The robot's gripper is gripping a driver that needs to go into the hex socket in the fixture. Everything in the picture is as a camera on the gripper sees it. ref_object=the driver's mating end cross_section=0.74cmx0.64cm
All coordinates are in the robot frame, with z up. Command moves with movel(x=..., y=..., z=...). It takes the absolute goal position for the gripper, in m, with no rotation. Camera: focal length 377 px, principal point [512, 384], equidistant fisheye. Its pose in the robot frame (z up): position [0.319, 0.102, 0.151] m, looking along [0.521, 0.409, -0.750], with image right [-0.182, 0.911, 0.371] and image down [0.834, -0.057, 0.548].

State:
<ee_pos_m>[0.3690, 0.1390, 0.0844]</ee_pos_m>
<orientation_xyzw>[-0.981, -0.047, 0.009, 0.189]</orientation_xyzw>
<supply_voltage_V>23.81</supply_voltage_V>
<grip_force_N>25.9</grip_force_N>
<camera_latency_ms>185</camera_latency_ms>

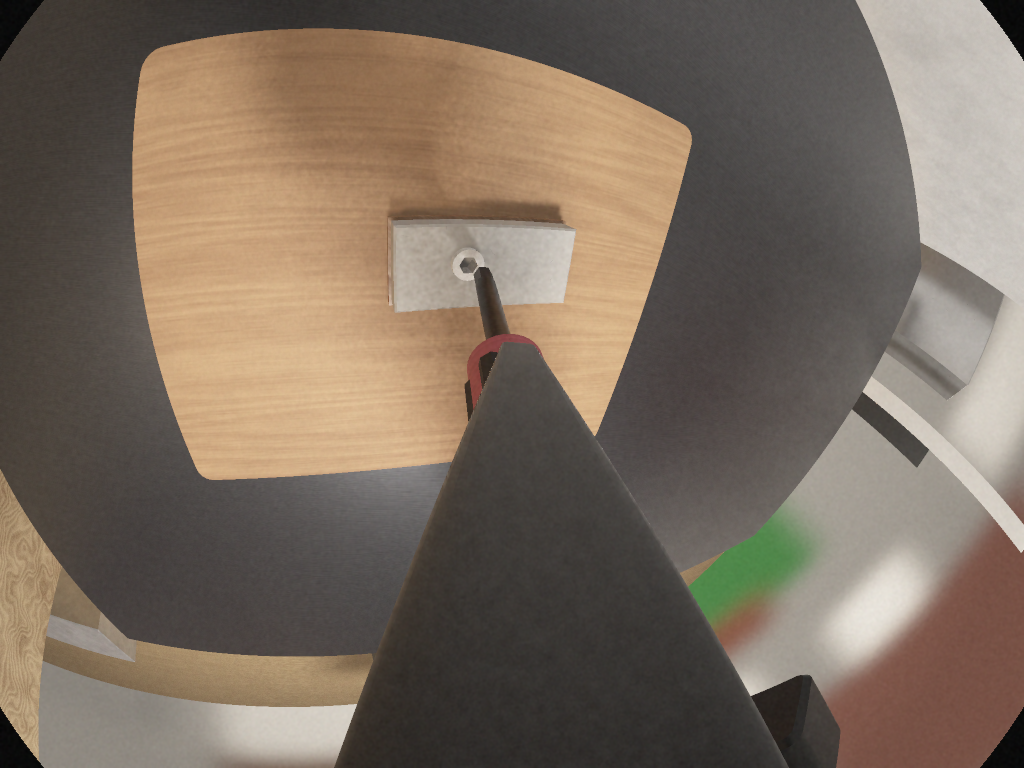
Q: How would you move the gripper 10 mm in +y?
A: movel(x=0.3690, y=0.1490, z=0.0844)
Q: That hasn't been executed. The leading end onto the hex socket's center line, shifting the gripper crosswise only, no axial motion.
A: movel(x=0.3690, y=0.1366, z=0.0844)
